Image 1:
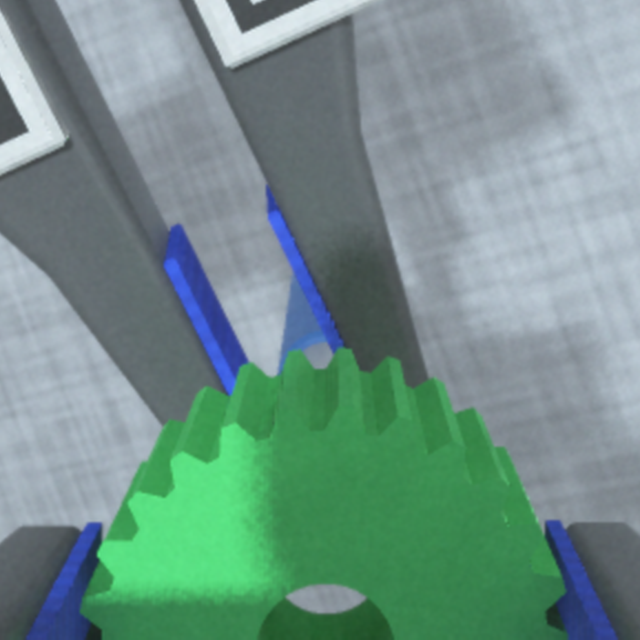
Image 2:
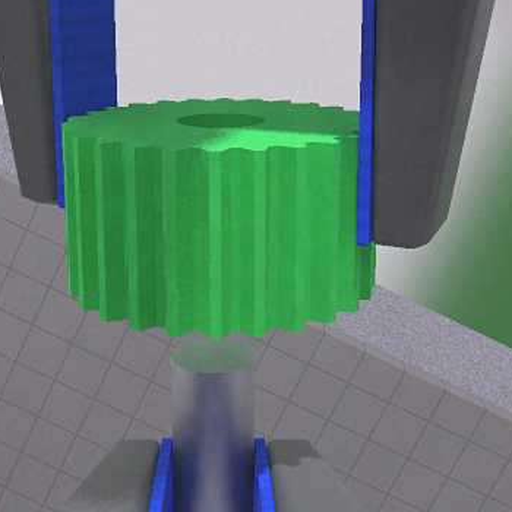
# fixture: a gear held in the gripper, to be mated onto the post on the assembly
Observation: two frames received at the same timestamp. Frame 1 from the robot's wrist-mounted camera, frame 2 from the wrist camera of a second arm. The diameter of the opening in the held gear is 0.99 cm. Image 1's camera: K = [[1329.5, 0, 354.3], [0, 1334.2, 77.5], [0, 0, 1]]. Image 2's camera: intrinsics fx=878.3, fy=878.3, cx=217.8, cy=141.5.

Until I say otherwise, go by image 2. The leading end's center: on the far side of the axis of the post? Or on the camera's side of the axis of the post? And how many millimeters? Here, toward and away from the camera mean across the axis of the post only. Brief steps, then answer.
Image 2: leading end at (221, 277), post at (213, 355)
Image 1: leading end at (327, 555), post at (327, 493)
Let g be the gap along the axis, d the offset away from image 2's camera, and s the offset to the right in image 2
s ≈ 1.0 mm
In image 2 it looks 8.7 mm out along the axis: 0.92 g + 0.4 d = 8.7
In image 1 it looks 4.9 mm out along the axis: 0.34 g + 0.85 d + 0.4 s = 4.9
Solving: g = 8.7 mm, d = 1.8 mm
Final answer: Far side, 1.8 mm

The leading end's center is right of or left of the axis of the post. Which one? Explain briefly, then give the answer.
Leading end at (221, 277), post at (213, 355)
Gap along the axis ≈ 8.7 mm
Pushed straight on, it lands at (221, 348)
Its miss has a component of 8.3 px right
Scale that way ≈ 8.62 px/mm
Offset = 8.3 / 8.62 = 1.0 mm
Final answer: Right

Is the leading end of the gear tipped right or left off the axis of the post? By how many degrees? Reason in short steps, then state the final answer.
Leading end at (221, 277)
10 mm back along its center line: (220, 193)
If it were straight, that would be at (221, 192)
The difference has a component of 0.4 px left
At about 8.82 px/mm, that's 0.4 / 8.82 = 0.0 mm
Its back end leans asin(0.0 / 10) = 0° that way
Final answer: 0 deg

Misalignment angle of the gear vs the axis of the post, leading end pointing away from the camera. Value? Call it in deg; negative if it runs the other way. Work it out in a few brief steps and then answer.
Leading end at (221, 277)
10 mm back along its center line: (220, 193)
If it were straight, that would be at (221, 192)
The difference has a component of 0.4 px towards the camera
At about 1.99 px/mm, that's 0.4 / 1.99 = 0.2 mm
Its back end leans asin(0.2 / 10) = 1° that way, so its leading end points away from the camera
Final answer: 1
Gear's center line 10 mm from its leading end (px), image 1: (326, 604)
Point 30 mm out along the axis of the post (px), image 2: (212, 95)
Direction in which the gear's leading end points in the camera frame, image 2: [0.01, 0.98, 0.19]
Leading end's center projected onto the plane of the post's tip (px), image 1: (327, 517)
